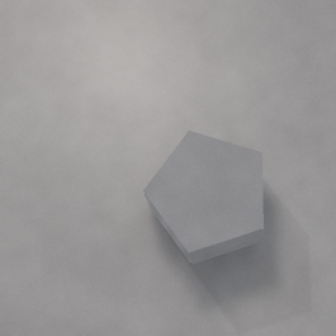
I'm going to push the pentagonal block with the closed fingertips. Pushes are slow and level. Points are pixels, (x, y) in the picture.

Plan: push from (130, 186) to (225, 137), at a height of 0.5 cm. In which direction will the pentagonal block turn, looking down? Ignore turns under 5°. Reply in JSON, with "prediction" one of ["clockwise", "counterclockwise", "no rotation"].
{"prediction": "clockwise"}
